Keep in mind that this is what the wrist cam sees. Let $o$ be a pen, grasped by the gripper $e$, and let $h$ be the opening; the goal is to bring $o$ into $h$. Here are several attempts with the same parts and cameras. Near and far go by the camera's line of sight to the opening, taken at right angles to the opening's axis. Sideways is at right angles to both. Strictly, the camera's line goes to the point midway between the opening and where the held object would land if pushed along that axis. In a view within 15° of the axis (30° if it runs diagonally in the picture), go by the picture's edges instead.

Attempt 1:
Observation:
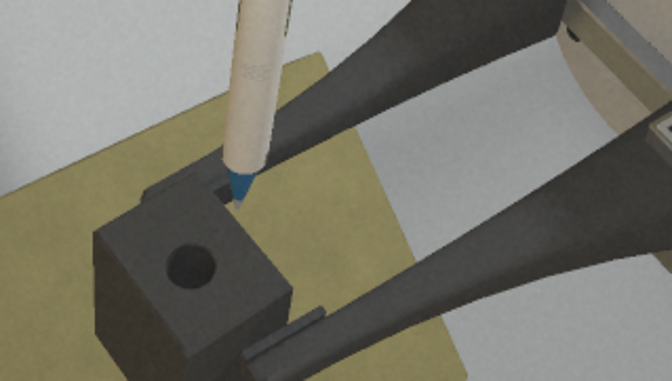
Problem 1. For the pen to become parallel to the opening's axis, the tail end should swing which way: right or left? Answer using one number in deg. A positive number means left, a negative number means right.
1
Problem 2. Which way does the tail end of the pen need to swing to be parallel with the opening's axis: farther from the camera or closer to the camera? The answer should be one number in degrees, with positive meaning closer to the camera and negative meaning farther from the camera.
-2
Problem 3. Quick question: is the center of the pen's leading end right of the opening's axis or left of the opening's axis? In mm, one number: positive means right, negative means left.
7.3
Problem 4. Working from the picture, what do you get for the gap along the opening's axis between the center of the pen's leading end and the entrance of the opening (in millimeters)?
18.4

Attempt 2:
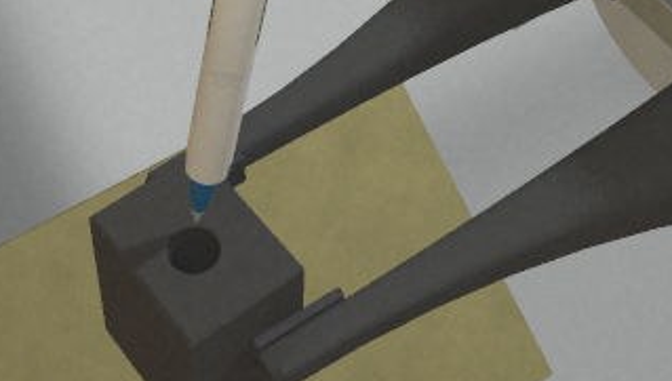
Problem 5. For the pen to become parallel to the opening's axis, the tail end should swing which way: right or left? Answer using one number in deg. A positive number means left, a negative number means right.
8
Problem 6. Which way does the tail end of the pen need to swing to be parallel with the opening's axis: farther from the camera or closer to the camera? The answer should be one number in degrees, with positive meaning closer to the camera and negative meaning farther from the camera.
-2
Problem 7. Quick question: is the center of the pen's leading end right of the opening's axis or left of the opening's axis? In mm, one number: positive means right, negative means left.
0.8
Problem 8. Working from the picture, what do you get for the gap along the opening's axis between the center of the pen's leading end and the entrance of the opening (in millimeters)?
1.7

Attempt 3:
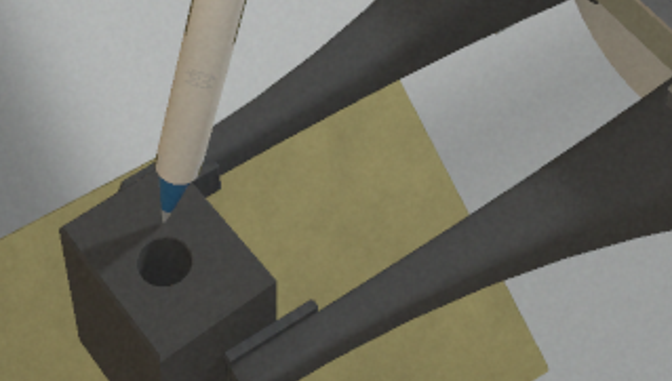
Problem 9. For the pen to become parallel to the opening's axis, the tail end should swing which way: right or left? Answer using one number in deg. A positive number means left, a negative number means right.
10
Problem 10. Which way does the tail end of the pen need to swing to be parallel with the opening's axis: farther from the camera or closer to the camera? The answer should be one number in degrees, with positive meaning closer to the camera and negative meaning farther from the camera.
-2
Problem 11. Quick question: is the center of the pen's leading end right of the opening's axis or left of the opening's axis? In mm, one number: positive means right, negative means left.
0.6
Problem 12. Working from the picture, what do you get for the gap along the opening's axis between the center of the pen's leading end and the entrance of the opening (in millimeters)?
0.9

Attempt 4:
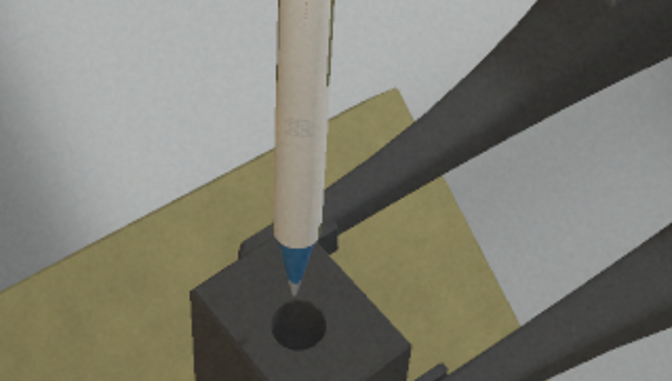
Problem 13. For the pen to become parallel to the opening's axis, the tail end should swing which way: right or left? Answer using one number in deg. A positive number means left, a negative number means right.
0
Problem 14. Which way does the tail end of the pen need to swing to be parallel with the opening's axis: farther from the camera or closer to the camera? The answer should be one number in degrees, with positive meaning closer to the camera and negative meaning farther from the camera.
4
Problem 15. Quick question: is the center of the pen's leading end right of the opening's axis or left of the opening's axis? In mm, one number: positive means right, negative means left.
-0.8
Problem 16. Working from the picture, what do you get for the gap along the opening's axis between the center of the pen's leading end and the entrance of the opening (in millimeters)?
7.5

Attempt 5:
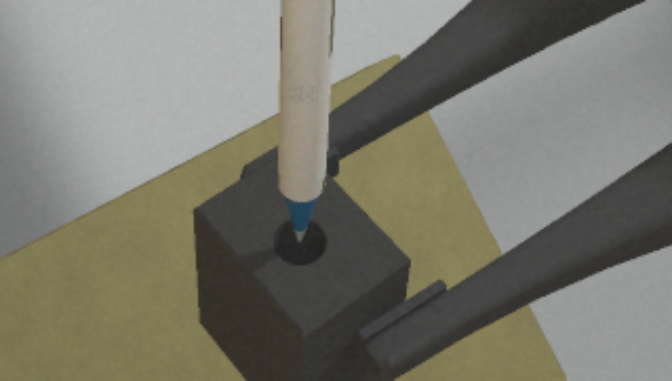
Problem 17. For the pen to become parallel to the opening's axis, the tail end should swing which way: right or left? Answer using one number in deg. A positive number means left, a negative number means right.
0
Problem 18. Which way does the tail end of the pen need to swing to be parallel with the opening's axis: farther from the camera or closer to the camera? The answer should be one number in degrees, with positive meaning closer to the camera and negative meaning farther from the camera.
0
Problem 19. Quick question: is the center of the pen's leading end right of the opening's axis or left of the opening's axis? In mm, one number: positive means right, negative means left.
0.0
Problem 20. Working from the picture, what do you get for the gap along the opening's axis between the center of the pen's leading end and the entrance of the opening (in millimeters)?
0.4

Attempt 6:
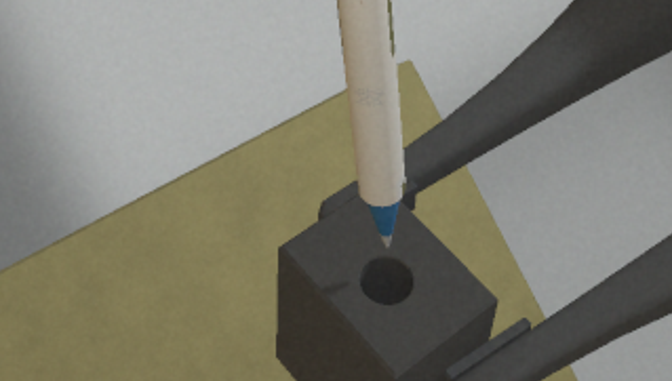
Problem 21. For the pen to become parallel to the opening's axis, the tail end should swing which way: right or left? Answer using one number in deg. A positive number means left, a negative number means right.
-7
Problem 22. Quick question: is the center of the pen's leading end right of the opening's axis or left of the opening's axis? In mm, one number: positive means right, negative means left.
-0.5
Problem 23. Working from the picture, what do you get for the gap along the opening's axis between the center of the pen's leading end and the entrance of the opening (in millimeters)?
6.3

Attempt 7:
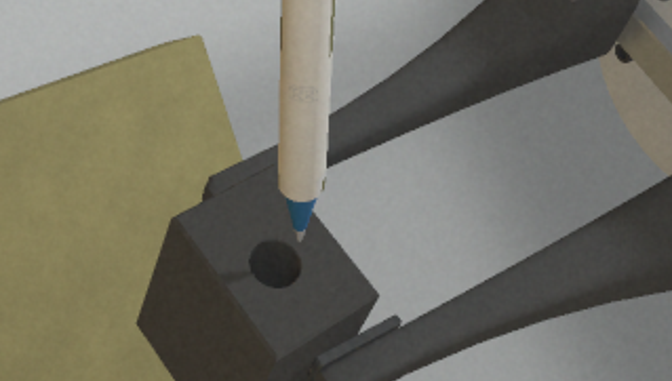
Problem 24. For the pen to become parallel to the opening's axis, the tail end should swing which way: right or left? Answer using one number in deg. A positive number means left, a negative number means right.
-12
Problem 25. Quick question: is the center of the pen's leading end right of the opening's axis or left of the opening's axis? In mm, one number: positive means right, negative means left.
2.1
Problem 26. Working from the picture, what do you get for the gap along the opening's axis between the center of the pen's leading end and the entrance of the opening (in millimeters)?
6.4

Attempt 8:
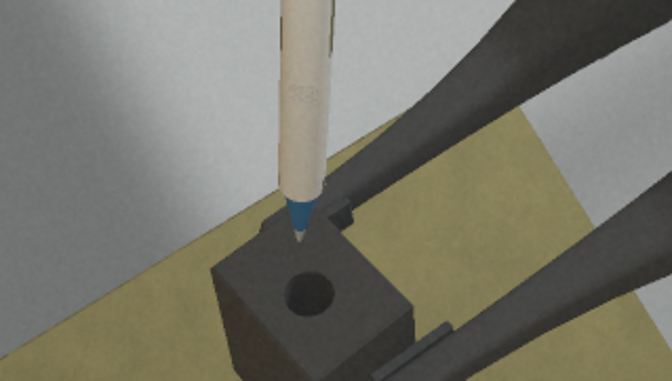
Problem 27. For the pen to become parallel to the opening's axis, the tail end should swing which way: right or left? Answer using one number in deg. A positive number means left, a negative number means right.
6
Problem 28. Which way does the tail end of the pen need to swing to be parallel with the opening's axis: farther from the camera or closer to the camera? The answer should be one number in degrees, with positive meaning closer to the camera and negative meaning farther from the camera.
-1
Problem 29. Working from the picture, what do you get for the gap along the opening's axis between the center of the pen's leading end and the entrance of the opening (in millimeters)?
21.1
